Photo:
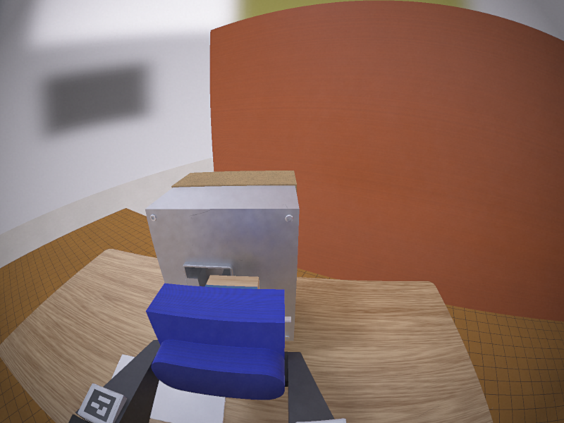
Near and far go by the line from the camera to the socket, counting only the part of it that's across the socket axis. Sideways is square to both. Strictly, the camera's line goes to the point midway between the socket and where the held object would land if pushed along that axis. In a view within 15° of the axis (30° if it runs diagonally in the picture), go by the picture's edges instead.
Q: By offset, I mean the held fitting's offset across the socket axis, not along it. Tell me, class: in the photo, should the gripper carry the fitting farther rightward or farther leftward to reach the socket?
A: It should carry it farther leftward.

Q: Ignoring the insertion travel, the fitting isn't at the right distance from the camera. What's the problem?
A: It's too close to the camera.

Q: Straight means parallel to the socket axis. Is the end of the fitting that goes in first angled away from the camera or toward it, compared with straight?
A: away
